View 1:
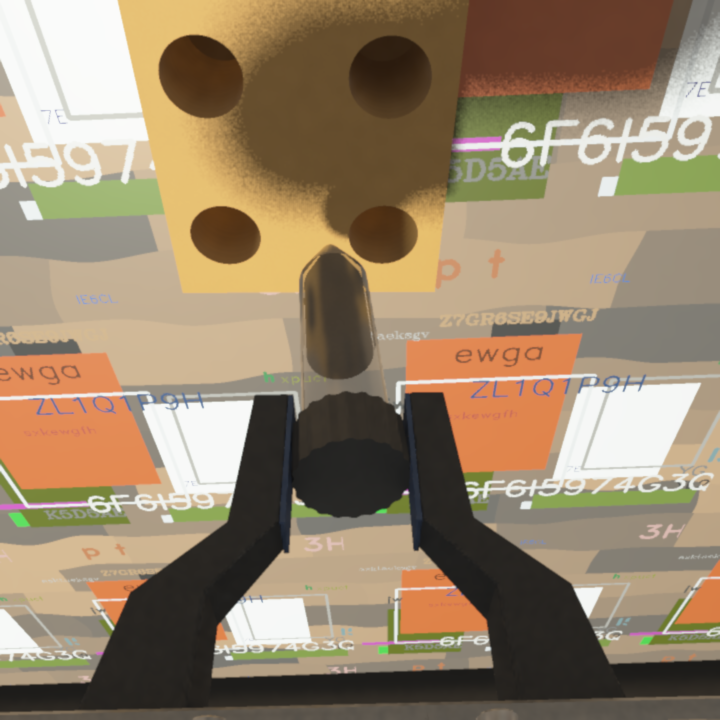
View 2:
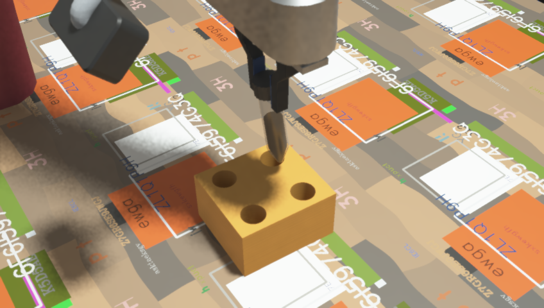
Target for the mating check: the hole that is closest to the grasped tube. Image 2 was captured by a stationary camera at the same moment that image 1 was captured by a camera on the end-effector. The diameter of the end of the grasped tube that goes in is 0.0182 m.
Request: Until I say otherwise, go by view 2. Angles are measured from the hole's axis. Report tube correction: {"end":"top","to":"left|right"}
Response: {"end":"top","to":"right"}

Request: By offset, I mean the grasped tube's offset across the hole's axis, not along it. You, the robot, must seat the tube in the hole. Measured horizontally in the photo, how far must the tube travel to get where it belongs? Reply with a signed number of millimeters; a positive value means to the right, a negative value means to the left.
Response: -7 mm

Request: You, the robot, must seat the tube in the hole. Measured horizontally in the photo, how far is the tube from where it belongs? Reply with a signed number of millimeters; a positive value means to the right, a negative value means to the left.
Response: +7 mm

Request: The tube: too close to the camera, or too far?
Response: Too close

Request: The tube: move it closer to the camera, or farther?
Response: Farther

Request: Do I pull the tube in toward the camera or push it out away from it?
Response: Push it out away from the camera, 14 mm.
